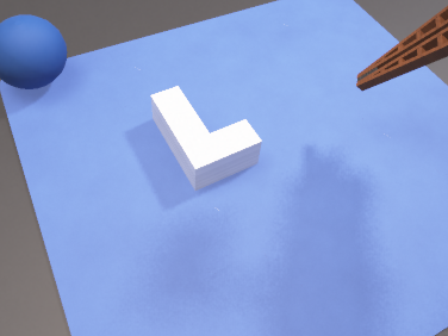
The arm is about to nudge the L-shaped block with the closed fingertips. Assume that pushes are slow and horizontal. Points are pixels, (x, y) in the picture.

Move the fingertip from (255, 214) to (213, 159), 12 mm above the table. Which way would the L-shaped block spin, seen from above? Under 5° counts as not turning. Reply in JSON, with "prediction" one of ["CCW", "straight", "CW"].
{"prediction": "straight"}
